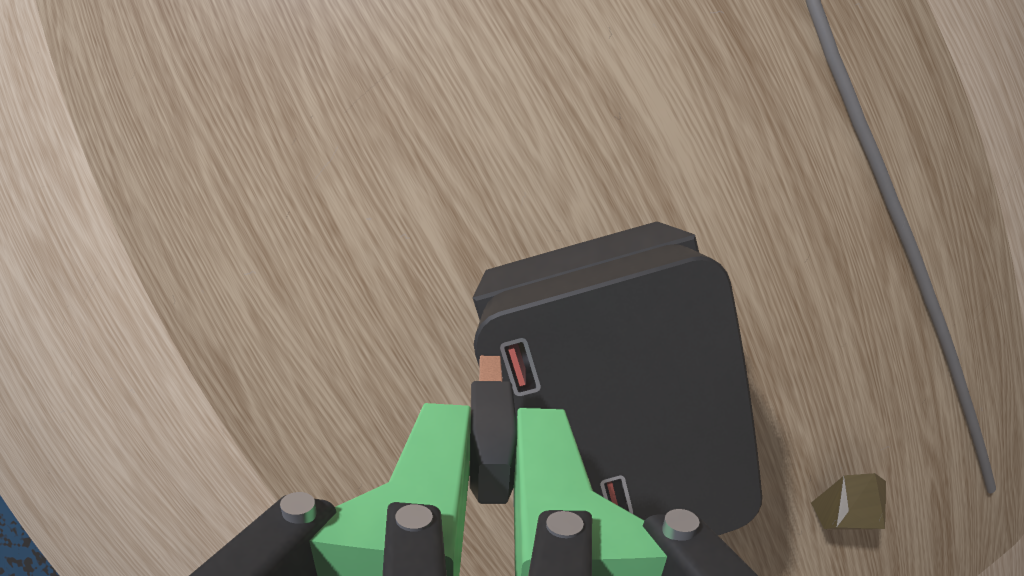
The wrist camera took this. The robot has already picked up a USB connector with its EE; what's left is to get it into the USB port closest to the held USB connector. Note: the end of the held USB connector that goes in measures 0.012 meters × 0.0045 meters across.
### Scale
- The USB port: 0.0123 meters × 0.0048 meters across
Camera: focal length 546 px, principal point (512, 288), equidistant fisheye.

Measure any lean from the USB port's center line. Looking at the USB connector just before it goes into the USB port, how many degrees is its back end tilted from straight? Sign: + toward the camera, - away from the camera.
-10°

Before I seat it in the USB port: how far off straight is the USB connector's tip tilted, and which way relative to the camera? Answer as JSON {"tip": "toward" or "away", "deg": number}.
{"tip": "toward", "deg": 10}

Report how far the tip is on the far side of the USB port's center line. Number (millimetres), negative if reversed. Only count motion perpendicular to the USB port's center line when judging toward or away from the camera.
-0.1

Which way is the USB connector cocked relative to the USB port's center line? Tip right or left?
left

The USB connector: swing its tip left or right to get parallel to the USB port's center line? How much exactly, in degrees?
6° right

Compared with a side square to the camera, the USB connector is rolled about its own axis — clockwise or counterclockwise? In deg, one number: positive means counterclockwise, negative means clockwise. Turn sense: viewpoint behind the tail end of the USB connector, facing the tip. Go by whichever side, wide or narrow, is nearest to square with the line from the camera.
-4

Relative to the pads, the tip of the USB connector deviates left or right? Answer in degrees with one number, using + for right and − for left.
-3

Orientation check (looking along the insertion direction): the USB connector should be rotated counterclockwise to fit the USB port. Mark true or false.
True

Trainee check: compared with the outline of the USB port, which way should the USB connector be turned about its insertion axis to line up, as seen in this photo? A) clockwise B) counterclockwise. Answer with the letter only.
B

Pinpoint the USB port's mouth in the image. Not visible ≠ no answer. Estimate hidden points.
(520, 367)

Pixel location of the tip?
(489, 379)

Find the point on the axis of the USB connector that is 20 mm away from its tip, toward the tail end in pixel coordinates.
(491, 434)

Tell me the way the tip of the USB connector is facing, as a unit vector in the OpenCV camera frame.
[-0.06, -0.38, 0.92]

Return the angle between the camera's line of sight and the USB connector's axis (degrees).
32

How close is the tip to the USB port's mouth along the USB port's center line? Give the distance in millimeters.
10.3 mm

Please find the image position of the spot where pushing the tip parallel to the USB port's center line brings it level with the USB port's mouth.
(492, 363)

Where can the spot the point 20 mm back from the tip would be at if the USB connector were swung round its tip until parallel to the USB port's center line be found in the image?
(481, 417)
